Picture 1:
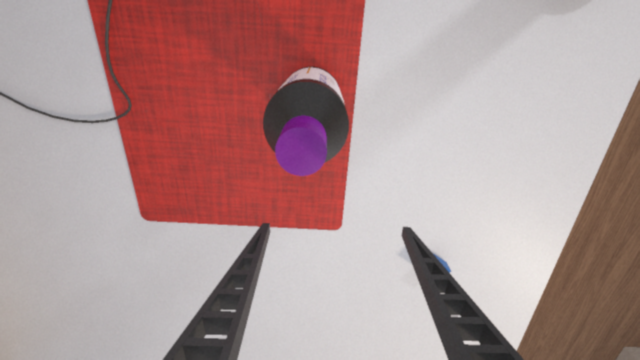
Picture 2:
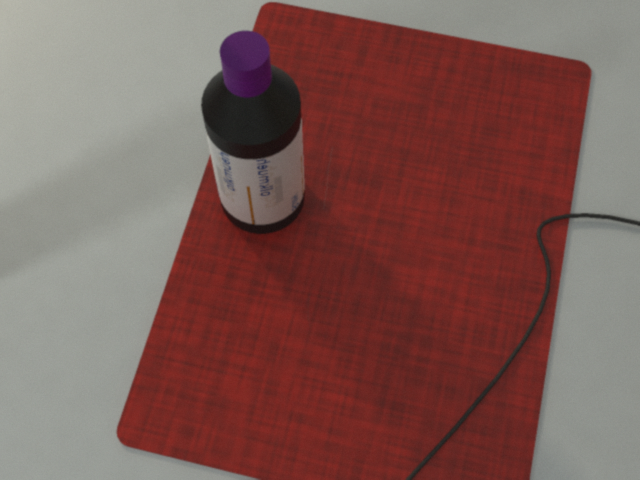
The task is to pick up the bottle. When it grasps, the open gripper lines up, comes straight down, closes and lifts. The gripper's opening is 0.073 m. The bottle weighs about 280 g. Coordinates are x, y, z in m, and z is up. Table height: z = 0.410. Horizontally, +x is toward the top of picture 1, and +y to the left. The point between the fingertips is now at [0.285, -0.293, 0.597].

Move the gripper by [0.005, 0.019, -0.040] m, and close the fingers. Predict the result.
The fingers miss it, and close on air.

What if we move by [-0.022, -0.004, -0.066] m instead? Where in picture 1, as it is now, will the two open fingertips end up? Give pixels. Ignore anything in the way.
[291, 202] and [383, 204]

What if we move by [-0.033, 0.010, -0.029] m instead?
[265, 243] and [370, 245]

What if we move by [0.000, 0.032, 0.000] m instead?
[211, 227] and [343, 230]

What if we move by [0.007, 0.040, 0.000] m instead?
[194, 216] and [329, 219]

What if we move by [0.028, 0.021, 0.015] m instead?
[216, 196] and [372, 200]

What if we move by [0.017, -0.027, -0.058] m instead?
[320, 160] and [423, 162]

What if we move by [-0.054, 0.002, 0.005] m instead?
[271, 305] and [390, 308]

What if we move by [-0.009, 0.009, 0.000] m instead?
[256, 240] and [385, 244]
